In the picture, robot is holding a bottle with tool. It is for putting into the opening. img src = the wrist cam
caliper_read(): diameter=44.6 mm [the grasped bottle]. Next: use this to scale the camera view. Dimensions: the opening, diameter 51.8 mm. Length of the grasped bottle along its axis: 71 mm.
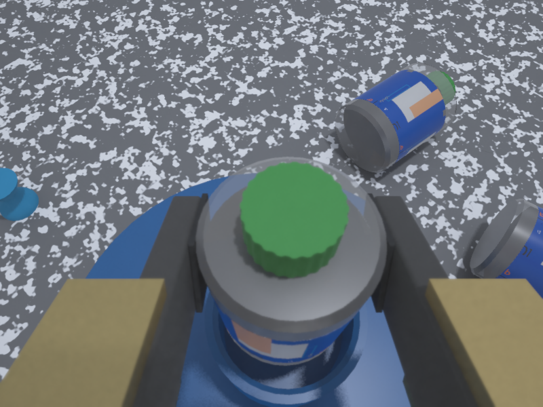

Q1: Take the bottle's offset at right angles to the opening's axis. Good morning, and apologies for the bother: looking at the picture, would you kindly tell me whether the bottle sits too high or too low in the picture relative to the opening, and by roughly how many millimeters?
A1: Too high, by 2 mm
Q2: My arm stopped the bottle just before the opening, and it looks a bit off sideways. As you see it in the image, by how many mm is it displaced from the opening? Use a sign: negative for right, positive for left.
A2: +1 mm
